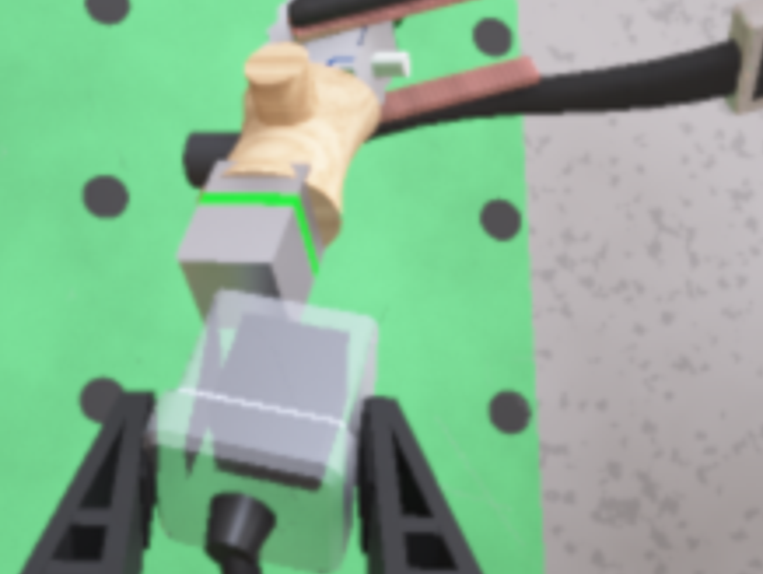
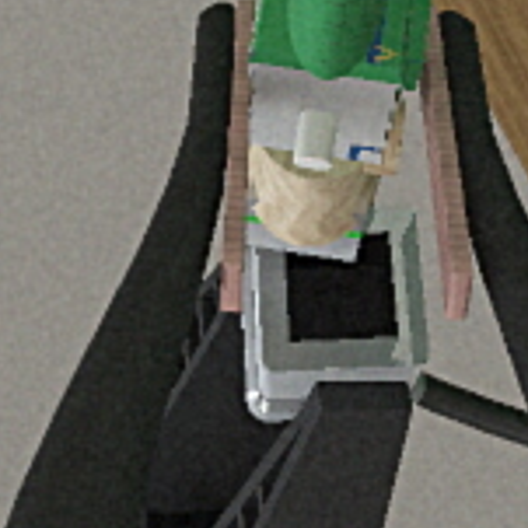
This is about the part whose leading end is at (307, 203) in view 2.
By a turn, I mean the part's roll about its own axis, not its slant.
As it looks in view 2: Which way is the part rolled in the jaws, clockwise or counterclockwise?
clockwise

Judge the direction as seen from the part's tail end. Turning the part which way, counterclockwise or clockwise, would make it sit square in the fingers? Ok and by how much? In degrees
counterclockwise, 7°
